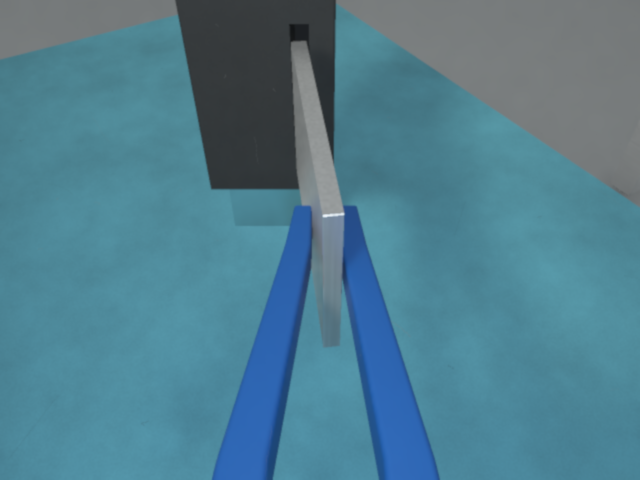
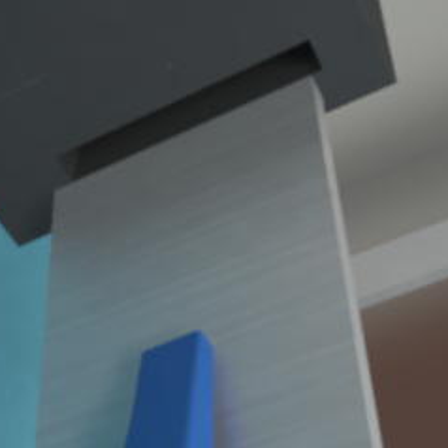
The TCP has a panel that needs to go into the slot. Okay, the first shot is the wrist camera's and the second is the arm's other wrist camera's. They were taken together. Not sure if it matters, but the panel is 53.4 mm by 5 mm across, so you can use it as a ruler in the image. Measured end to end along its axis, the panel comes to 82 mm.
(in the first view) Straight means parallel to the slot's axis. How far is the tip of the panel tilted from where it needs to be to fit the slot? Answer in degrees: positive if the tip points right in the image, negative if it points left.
-7°
